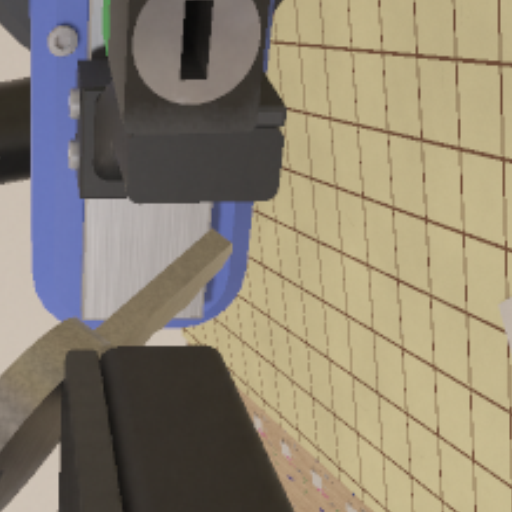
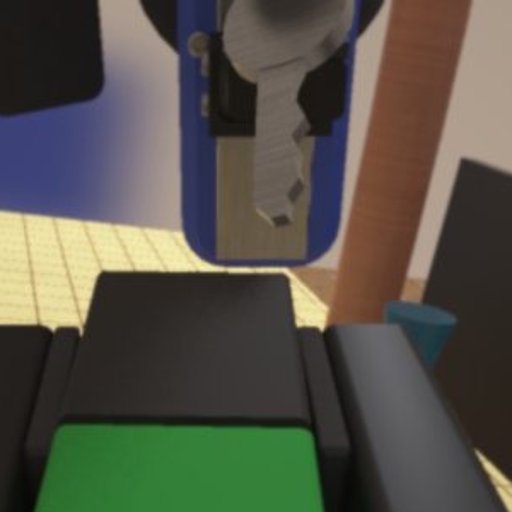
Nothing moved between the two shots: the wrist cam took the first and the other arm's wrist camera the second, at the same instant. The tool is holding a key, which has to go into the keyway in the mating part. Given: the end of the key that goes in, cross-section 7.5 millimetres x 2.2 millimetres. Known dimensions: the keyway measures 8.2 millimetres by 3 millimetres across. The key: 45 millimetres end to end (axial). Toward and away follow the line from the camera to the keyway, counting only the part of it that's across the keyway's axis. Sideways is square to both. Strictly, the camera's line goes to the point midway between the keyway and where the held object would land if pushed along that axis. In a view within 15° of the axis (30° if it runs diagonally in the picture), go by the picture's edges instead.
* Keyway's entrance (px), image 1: (196, 40)
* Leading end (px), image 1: (216, 253)
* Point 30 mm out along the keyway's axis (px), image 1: (237, 134)
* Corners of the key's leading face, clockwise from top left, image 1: (212, 237), (232, 251), (220, 269), (201, 255)
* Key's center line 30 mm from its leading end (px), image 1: (47, 406)
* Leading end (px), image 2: (280, 221)
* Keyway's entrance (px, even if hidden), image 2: (192, 335)
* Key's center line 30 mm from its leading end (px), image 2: (286, 47)
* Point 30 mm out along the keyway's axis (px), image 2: (198, 227)
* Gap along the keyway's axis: 30.3 mm
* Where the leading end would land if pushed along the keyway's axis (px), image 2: (296, 329)
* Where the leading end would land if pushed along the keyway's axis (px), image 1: (180, 142)
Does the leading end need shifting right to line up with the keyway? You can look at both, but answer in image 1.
Yes
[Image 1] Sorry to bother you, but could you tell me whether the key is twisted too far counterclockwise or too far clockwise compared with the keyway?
Clockwise
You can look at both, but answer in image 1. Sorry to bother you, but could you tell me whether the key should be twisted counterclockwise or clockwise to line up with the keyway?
Counterclockwise
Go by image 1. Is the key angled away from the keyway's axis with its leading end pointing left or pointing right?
Right
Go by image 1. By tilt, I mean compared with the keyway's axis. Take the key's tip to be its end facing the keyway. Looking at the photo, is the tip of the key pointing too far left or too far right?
It's pointing too far right.
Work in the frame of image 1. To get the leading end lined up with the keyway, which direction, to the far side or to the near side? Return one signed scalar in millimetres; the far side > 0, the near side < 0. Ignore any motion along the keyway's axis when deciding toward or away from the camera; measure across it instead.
-9.6
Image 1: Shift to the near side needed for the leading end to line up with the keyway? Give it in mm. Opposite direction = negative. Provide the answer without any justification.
9.6
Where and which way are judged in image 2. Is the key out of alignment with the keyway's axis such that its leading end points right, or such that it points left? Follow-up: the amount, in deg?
Left, 4°
